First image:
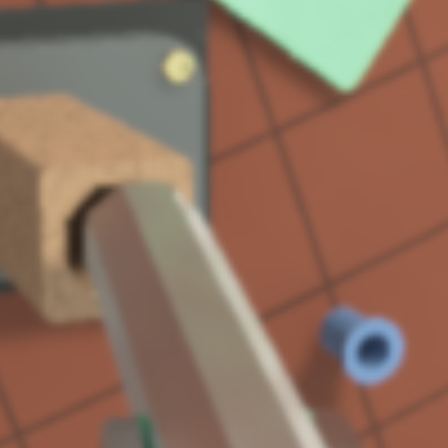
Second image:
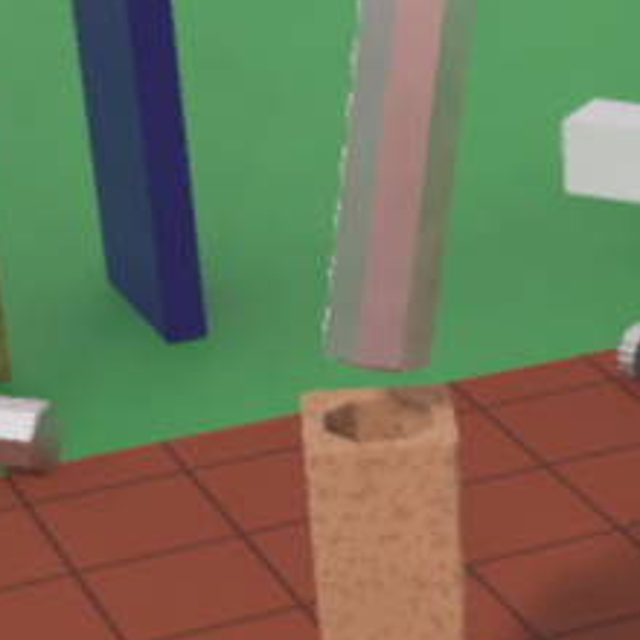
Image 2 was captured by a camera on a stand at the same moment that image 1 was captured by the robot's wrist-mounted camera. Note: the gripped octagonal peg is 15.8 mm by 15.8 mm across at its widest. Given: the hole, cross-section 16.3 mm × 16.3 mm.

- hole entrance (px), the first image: (118, 239)
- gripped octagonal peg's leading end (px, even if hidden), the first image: (142, 235)
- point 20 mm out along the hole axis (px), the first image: (163, 273)
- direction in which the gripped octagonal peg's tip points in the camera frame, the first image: [0.00, -0.21, 0.98]
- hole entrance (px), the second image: (378, 417)
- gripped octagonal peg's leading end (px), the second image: (376, 355)
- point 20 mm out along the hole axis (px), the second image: (369, 295)
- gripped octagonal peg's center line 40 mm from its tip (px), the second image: (407, 89)
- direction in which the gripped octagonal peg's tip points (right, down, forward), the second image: [-0.17, 0.91, 0.37]
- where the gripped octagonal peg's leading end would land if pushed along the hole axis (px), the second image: (381, 426)
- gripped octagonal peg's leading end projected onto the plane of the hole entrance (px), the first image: (117, 217)

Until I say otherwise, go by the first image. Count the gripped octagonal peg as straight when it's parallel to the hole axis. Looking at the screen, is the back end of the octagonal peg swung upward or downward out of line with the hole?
downward

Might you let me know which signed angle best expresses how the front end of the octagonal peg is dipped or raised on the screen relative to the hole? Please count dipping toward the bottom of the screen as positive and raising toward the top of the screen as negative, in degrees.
-5.9°

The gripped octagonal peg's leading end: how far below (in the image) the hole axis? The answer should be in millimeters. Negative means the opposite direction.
-3.3

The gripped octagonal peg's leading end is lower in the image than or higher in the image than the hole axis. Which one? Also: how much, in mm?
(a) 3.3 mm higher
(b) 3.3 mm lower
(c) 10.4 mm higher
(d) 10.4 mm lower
a
